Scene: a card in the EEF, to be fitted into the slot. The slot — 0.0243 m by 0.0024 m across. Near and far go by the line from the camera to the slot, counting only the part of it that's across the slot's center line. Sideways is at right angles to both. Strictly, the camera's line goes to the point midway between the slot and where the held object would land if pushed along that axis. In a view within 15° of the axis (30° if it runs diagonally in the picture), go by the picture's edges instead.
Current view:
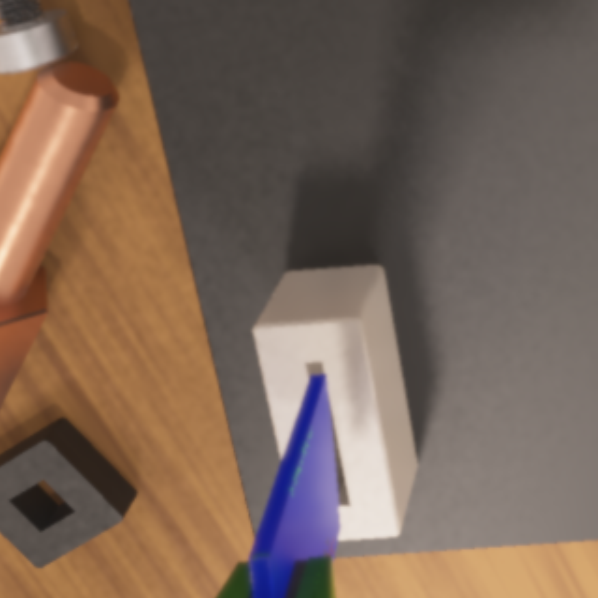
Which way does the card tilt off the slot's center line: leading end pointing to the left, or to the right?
Left
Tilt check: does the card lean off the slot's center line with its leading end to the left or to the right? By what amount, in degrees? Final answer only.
Left, 4°
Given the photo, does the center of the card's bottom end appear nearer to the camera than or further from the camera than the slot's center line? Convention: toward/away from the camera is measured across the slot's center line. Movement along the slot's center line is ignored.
Nearer
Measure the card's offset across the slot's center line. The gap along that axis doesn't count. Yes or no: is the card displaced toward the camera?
Yes
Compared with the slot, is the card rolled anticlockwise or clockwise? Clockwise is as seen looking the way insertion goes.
Clockwise
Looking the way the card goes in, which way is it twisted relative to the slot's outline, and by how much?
Clockwise, 5°
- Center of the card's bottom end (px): x=326, y=452
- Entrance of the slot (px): x=328, y=435
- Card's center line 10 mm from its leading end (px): x=311, y=505
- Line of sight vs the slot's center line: 41°
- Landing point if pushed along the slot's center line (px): x=339, y=417
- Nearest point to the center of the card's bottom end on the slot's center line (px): x=314, y=470
